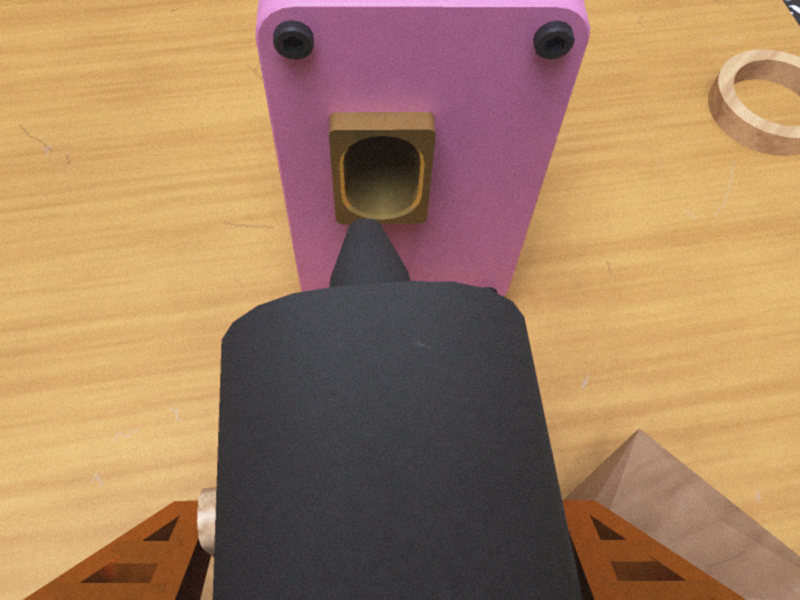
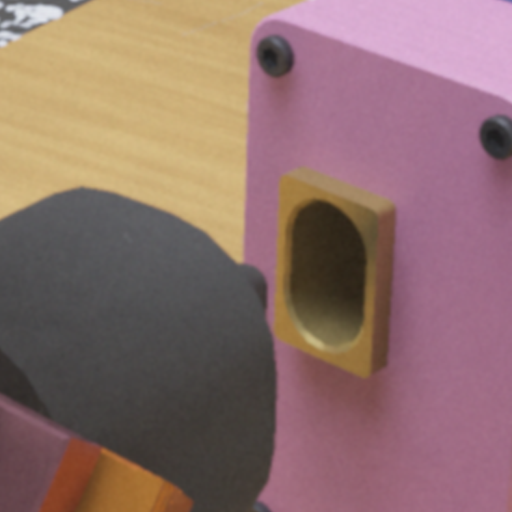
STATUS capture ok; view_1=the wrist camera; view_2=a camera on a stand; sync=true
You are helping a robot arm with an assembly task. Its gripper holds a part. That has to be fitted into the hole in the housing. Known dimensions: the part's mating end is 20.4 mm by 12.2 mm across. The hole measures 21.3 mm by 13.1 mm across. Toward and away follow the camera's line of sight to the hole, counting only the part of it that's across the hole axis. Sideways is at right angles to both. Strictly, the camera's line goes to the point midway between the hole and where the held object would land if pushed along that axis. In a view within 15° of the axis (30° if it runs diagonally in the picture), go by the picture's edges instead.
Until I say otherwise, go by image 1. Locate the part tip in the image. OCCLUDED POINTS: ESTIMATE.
(365, 234)

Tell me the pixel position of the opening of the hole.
(381, 181)

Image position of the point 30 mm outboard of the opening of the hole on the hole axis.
(386, 335)

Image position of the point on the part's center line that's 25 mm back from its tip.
(377, 373)

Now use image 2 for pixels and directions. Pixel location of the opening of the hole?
(324, 276)

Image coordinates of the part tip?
(251, 295)

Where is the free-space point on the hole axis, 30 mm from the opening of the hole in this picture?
(172, 353)

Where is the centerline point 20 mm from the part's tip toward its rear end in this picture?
(154, 349)

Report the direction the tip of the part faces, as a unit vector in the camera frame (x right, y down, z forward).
[0.66, -0.32, 0.68]

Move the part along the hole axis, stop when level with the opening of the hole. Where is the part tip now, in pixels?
(307, 266)

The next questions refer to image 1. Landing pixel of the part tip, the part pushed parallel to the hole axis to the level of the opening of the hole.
(364, 179)

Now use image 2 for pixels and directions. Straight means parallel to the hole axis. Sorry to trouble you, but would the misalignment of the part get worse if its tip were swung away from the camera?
Yes

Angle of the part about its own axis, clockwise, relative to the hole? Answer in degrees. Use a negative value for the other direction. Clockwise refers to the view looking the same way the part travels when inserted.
-1

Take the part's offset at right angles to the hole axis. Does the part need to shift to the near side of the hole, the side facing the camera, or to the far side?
near

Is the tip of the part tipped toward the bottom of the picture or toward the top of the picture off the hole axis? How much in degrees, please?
2° up

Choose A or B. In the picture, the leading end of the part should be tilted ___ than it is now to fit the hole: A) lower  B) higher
A

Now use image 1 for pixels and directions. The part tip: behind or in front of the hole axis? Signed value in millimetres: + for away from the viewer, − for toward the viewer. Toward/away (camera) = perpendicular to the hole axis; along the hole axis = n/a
-0.4
